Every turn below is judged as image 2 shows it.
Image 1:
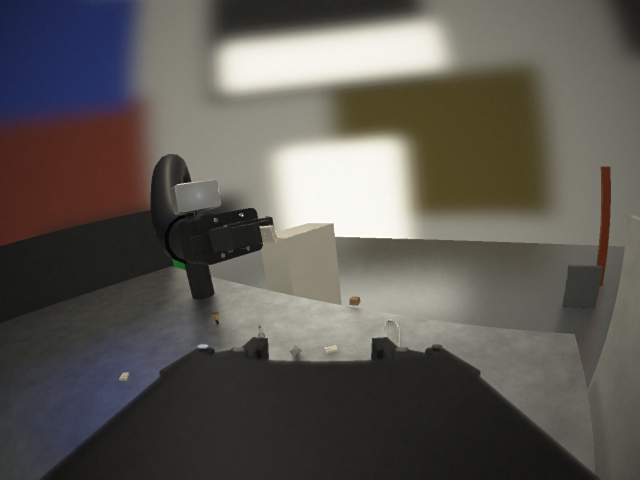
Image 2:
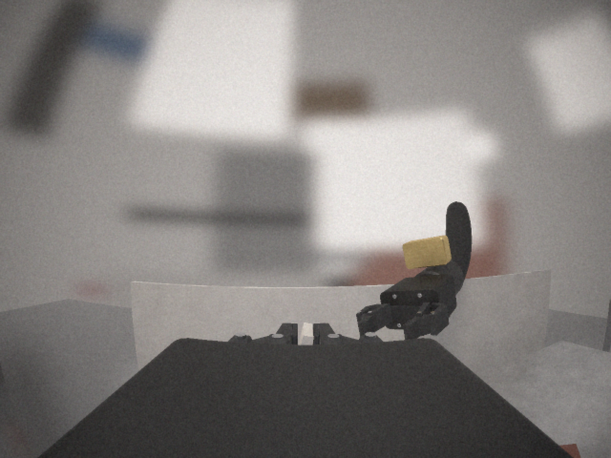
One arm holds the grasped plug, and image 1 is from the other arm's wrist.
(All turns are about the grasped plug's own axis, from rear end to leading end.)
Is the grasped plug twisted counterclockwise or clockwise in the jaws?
Clockwise

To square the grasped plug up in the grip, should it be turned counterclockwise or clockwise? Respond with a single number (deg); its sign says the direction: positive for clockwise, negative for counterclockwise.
-12
